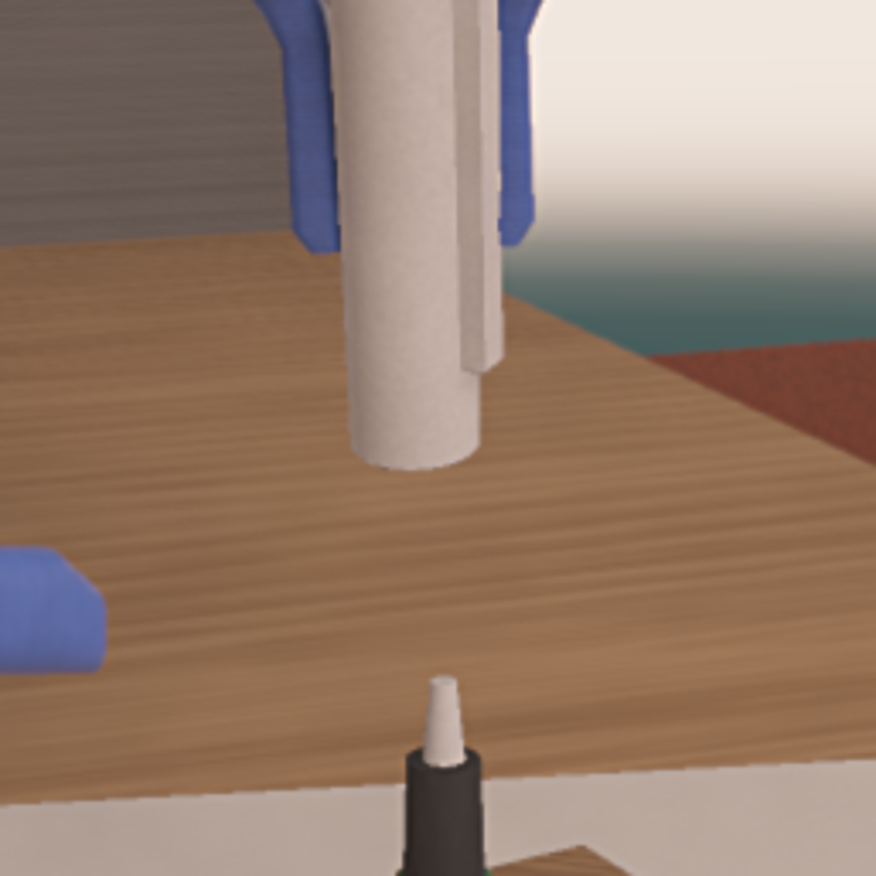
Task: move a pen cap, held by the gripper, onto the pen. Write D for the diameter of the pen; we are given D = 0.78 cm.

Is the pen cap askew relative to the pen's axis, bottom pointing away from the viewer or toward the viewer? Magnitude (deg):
Away, 12°

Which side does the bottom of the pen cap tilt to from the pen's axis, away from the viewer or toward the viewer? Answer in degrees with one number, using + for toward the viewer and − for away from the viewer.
-12

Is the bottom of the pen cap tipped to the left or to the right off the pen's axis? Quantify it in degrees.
Right, 1°

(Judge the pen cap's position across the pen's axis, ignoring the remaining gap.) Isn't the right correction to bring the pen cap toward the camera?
Yes

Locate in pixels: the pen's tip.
[443, 680]

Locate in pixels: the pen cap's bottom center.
[415, 444]

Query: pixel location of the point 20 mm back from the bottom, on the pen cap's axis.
[408, 242]

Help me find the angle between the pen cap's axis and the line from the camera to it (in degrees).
65°

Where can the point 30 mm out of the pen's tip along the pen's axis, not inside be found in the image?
[442, 356]

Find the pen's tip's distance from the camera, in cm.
20.5 cm

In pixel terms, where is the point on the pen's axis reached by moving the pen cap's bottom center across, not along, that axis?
[442, 480]

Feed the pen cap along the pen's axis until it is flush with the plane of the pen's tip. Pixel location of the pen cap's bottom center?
[416, 633]

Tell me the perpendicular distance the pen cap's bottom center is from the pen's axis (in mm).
13.9 mm
